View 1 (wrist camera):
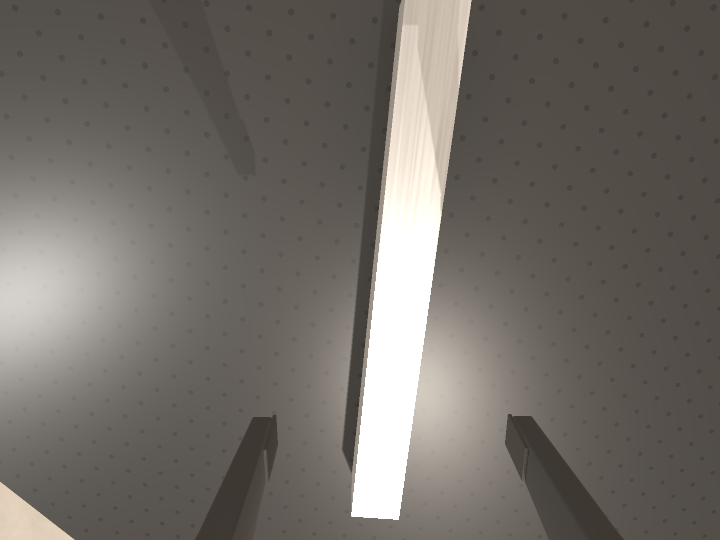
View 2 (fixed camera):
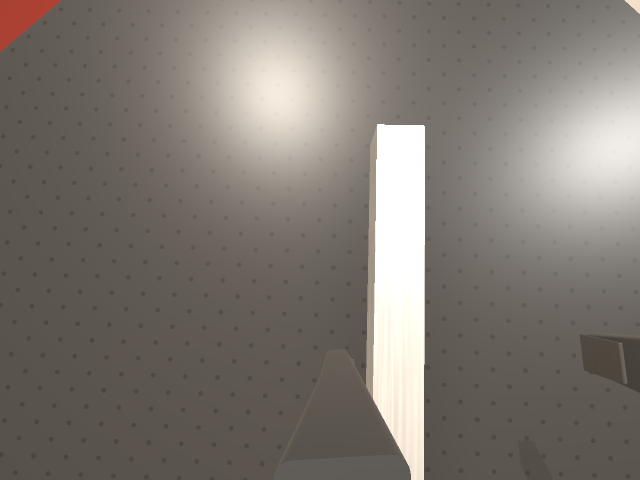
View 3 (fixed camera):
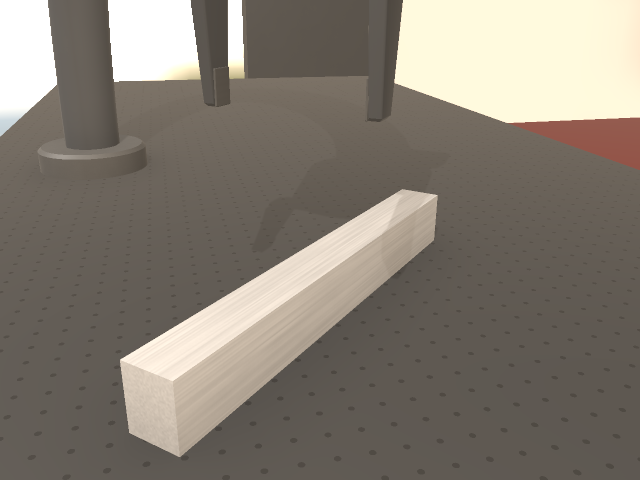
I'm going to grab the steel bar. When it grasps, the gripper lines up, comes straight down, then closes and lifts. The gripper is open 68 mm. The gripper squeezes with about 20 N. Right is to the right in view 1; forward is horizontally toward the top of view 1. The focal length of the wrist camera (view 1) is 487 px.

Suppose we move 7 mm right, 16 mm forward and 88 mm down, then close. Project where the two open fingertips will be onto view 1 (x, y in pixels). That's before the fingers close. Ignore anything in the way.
(321, 284) and (469, 283)

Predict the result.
It's held firmly, and lifts cleanly.
